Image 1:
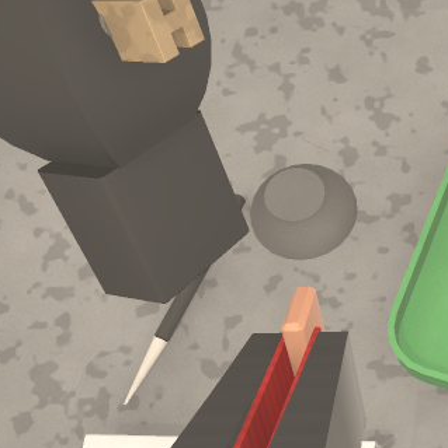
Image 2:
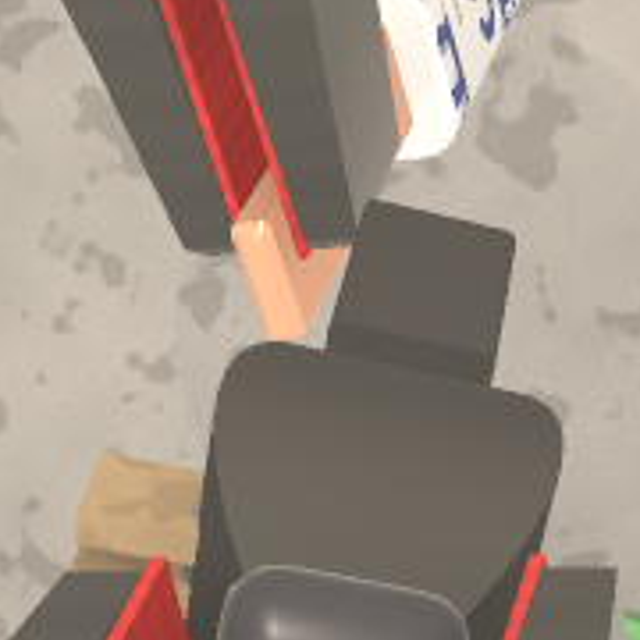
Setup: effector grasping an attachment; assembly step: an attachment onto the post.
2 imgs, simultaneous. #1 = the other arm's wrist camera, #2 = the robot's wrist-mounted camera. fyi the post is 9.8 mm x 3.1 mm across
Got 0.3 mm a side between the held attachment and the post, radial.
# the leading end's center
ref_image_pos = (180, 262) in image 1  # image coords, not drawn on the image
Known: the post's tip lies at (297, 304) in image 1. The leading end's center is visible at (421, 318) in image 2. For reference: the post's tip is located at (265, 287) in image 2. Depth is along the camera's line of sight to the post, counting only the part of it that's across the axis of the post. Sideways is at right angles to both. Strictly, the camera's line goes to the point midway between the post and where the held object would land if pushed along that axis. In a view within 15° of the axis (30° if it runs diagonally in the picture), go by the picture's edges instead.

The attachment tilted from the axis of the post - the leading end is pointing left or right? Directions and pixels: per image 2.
left
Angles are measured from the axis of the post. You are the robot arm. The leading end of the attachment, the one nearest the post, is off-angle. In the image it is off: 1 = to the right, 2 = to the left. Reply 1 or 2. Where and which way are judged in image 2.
2
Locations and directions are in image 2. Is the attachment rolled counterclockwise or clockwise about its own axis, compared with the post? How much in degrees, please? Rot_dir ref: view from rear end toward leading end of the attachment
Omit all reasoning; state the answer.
25° clockwise
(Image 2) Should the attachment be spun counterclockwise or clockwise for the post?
Counterclockwise
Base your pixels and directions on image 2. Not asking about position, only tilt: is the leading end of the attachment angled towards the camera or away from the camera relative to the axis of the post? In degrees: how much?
4° away
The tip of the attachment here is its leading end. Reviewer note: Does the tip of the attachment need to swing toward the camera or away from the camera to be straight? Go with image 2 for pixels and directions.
The tip needs to swing 4° toward the camera.
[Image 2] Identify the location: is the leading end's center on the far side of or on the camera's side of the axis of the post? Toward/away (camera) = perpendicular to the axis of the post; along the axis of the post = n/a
camera's side
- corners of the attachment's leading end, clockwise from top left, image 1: (103, 295), (193, 223), (252, 231), (165, 306)
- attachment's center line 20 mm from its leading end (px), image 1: (112, 119)
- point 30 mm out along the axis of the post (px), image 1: (243, 93)
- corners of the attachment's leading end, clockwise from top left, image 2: (366, 194), (518, 231), (472, 434), (327, 403)
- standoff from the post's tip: 7.7 mm
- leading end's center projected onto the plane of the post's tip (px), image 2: (444, 266)
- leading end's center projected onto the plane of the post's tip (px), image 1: (197, 309)
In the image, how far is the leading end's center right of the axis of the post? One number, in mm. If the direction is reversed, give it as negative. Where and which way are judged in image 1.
-12.4
